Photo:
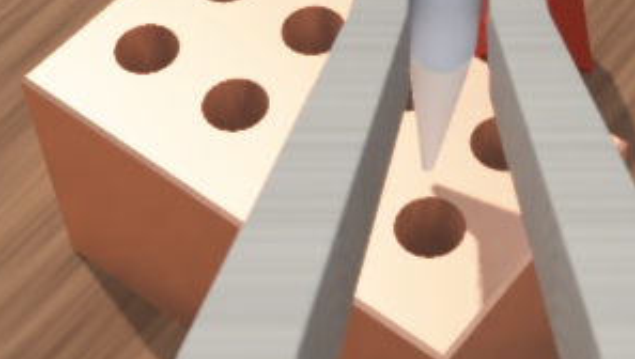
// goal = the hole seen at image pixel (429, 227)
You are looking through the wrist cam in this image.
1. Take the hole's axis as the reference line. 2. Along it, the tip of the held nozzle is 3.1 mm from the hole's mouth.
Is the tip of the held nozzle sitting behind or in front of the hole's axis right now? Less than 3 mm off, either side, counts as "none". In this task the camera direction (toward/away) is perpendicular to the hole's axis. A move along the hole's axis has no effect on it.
behind

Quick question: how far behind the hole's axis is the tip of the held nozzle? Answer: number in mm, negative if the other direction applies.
8

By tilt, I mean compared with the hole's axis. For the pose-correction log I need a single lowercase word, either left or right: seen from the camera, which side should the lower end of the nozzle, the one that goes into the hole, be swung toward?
right

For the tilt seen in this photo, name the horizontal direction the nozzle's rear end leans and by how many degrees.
Right, 4.9°

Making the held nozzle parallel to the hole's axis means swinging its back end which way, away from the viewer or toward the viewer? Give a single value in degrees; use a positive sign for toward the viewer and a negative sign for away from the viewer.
5.0

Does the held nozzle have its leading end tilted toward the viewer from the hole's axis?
yes
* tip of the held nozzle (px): (427, 167)
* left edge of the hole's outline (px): (393, 227)
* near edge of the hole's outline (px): (430, 258)
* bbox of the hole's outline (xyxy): [393, 196, 466, 258]
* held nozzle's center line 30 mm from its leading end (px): (445, 11)
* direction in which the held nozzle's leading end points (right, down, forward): [-0.08, 0.74, 0.67]
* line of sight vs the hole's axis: 33.6 deg
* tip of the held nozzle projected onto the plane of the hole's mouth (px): (427, 180)
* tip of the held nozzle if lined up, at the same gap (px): (429, 214)
